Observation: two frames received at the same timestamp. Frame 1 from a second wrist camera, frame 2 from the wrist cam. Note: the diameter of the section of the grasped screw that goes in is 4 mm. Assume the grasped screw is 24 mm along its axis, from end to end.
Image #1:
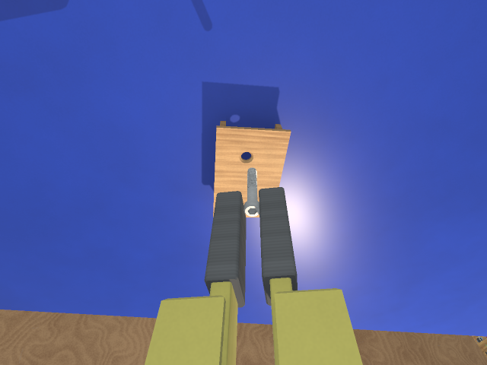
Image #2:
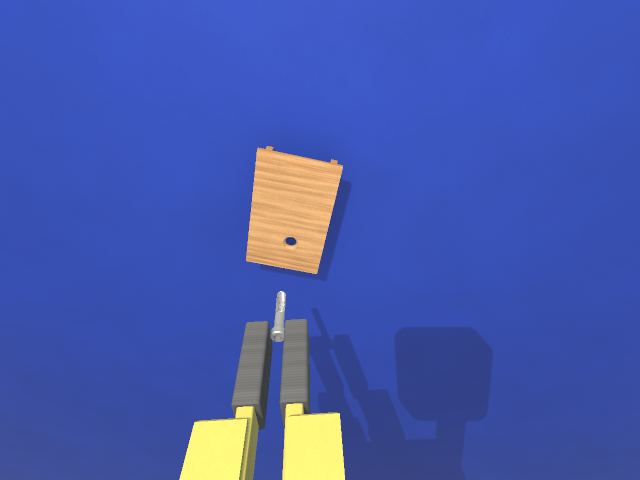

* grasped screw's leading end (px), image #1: (252, 171)
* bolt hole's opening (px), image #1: (246, 157)
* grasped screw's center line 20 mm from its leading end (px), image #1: (252, 202)
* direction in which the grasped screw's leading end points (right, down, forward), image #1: [0.01, -0.62, 0.79]
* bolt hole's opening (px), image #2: (290, 243)
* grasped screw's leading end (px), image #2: (281, 294)
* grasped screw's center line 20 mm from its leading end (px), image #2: (278, 328)
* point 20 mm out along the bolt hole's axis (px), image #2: (285, 268)
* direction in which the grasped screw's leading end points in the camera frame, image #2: [-0.05, -0.55, 0.83]
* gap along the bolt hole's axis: 26.2 mm
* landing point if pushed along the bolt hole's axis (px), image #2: (289, 259)
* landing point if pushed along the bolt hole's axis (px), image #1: (247, 140)
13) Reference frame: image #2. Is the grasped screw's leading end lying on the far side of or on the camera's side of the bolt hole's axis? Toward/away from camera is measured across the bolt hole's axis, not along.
far side
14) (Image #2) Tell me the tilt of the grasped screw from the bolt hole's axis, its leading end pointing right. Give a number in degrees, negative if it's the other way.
-4.9
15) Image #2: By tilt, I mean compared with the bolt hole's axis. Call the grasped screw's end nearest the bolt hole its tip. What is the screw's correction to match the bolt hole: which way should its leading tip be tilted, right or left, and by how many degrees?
Right, 4.9 degrees
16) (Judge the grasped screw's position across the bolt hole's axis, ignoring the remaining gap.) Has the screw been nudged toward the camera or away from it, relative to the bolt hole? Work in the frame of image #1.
Toward it
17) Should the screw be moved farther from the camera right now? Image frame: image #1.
Yes
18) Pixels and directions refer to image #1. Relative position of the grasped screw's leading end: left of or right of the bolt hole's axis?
right
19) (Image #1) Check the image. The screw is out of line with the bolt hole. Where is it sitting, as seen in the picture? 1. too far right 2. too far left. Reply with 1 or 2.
1
